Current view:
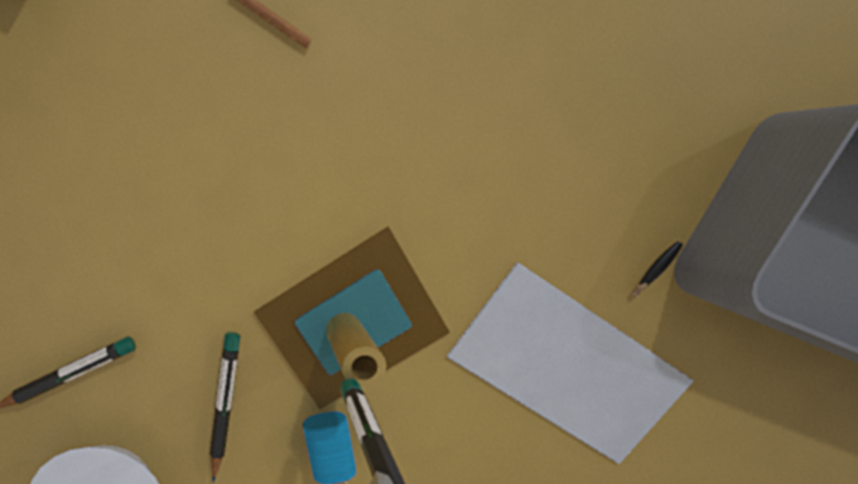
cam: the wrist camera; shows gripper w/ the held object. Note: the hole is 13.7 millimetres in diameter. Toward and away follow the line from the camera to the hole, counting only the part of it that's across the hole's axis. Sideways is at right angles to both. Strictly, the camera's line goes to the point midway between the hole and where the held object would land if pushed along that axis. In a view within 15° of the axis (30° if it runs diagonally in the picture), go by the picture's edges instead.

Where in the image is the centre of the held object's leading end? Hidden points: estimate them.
(349, 386)

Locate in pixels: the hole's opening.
(364, 367)

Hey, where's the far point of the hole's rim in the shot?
(369, 378)

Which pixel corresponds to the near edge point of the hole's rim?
(359, 356)

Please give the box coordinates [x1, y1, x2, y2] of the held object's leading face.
[341, 379, 358, 394]

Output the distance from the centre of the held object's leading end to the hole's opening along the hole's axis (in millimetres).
3.7

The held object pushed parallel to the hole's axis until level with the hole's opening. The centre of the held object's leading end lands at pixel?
(348, 384)

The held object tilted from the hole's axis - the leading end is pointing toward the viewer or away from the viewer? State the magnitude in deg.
3 degrees toward

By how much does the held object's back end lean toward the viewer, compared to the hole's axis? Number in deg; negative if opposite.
-3

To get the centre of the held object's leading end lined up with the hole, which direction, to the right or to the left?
right

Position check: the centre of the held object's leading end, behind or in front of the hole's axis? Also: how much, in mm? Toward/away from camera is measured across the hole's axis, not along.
4.6 mm behind

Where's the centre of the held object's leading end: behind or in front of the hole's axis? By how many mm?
4.6 mm behind
